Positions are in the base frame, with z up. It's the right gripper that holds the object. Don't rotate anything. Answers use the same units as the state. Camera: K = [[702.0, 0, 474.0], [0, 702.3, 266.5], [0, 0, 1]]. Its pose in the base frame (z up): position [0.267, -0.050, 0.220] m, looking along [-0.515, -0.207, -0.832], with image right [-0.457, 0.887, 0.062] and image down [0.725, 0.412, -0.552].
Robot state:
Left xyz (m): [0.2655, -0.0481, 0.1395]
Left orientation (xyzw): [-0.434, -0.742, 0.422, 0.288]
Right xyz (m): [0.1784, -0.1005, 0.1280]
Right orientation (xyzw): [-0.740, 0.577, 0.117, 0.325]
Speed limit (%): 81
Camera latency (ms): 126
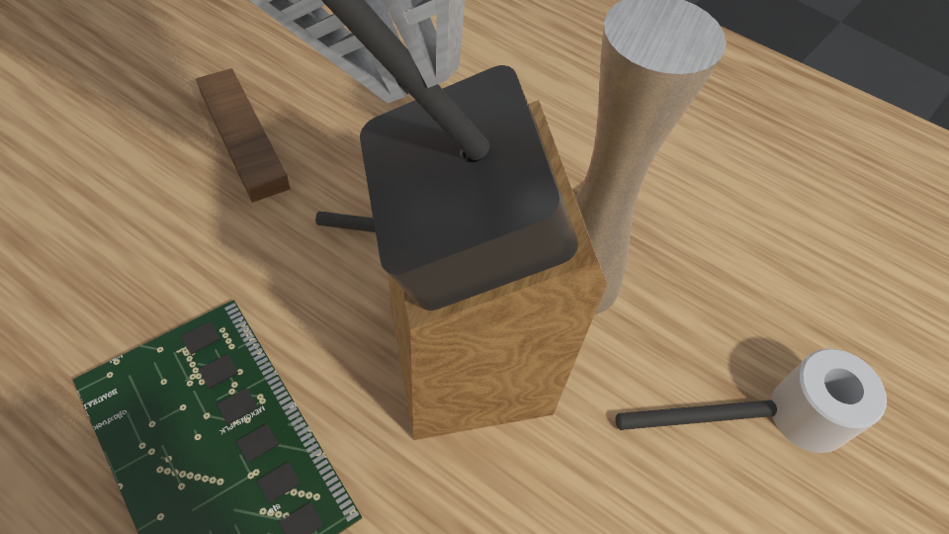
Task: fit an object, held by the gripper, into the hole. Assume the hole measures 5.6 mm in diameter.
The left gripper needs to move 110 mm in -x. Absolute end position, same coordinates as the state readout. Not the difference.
[0.1555, -0.0481, 0.1395]
